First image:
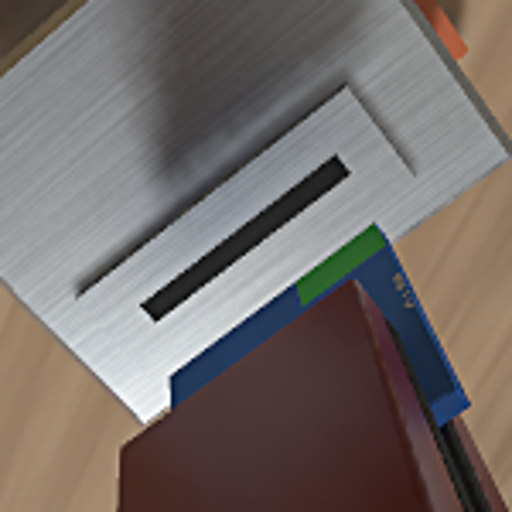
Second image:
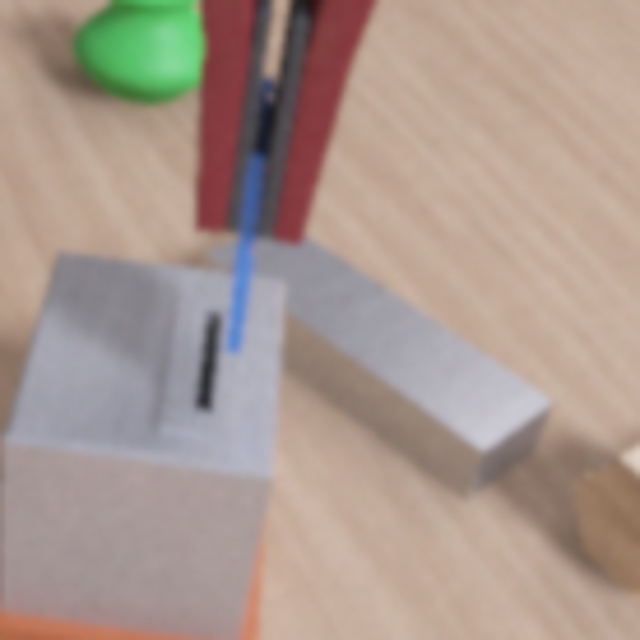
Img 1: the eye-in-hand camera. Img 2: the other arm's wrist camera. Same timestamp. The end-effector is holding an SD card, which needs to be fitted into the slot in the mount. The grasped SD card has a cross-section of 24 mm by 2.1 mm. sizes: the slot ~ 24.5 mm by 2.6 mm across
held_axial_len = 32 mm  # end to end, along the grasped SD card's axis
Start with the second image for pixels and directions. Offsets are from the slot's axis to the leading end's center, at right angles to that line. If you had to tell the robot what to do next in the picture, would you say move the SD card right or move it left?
I'd say move it left.

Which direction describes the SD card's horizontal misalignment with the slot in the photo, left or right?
Right
